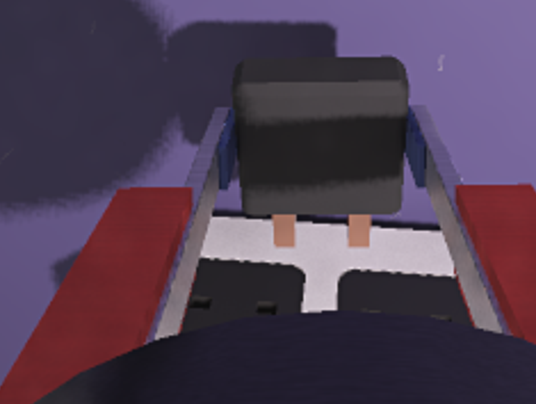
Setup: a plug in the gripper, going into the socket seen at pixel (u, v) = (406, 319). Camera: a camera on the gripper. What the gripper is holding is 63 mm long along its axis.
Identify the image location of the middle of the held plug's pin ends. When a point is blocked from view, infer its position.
[321, 243]

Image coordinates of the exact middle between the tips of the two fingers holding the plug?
[320, 124]

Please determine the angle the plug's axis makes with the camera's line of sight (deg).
41 degrees

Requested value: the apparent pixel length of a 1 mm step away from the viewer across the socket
2.8

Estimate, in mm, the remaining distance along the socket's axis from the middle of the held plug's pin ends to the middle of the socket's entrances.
32.3 mm

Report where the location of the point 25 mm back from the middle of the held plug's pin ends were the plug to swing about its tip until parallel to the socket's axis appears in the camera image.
[321, 181]

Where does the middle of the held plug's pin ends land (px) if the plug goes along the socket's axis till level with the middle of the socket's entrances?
[322, 313]

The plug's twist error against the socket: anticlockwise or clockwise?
The twist error is anticlockwise.

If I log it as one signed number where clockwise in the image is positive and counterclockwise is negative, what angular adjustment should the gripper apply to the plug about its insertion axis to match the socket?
6°
